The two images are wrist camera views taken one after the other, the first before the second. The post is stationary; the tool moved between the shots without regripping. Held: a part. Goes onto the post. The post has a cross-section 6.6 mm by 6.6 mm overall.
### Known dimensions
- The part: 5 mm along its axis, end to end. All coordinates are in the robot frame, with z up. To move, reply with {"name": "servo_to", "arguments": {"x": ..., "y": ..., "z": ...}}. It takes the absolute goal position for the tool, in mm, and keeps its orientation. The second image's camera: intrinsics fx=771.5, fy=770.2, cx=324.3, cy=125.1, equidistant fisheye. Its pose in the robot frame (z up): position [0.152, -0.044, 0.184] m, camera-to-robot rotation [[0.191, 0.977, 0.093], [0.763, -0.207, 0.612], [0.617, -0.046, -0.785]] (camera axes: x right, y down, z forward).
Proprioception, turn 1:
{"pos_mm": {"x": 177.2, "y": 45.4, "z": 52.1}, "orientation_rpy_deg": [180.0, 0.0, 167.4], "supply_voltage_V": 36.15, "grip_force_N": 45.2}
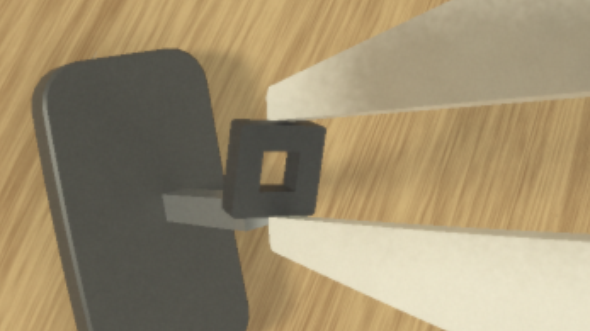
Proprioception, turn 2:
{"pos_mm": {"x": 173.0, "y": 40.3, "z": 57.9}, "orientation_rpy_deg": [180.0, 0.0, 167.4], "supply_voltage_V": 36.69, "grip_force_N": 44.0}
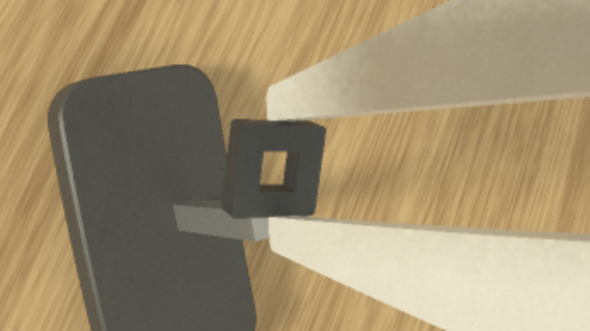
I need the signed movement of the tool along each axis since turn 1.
{"x": -4.2, "y": -5.1, "z": 5.8}
